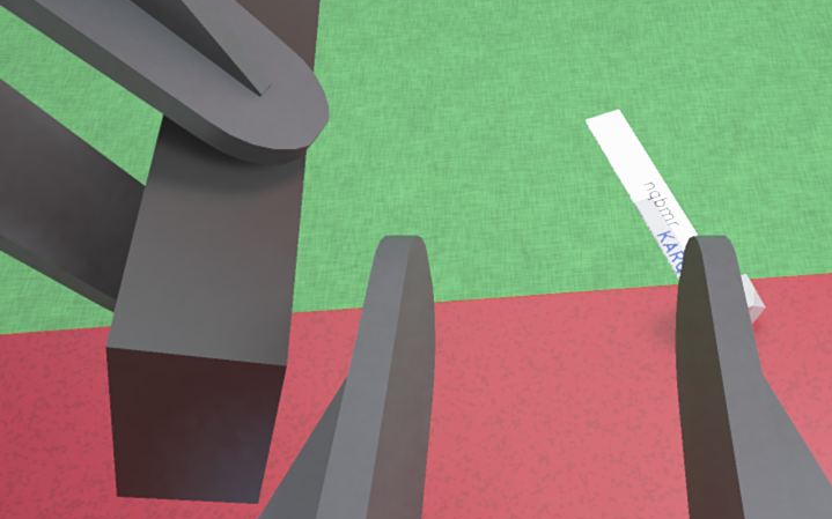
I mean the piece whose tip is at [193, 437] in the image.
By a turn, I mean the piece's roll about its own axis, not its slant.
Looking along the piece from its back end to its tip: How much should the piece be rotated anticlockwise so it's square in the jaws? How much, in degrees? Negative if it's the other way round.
18

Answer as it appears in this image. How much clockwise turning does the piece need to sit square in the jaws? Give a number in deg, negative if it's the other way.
18
